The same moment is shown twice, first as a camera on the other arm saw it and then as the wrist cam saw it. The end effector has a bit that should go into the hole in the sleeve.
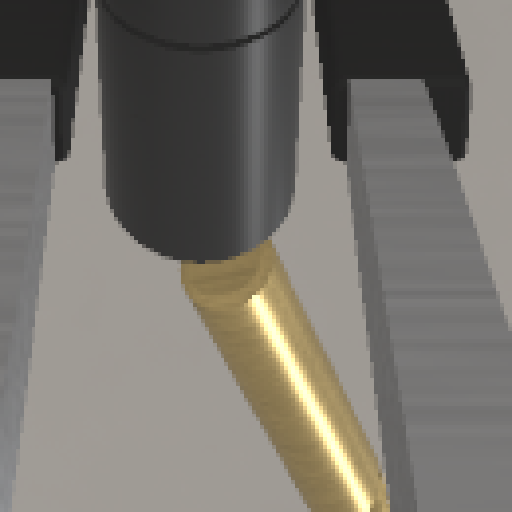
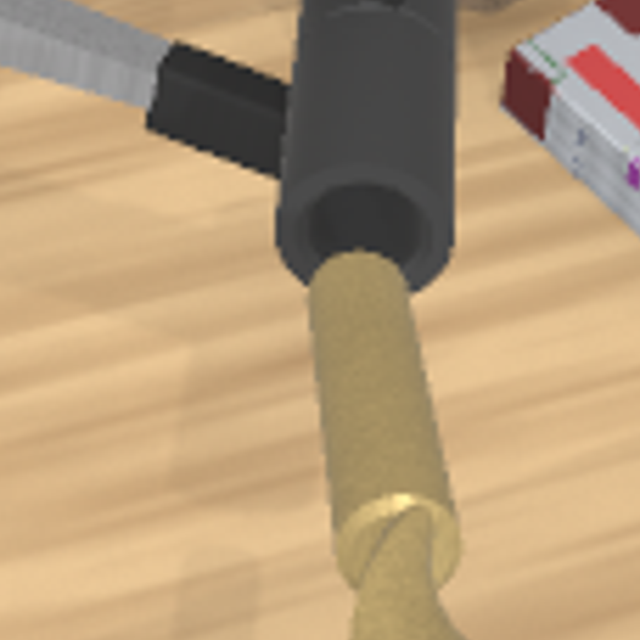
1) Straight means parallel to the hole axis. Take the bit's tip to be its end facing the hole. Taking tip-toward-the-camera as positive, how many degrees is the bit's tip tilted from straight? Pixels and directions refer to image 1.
3 degrees
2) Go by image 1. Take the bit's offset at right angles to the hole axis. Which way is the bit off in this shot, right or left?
It's off to the right.
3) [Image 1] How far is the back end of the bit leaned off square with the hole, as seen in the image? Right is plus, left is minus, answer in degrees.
17°
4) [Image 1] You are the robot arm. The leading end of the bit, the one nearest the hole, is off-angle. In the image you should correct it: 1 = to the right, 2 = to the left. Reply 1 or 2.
1
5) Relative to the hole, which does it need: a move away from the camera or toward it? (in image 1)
away
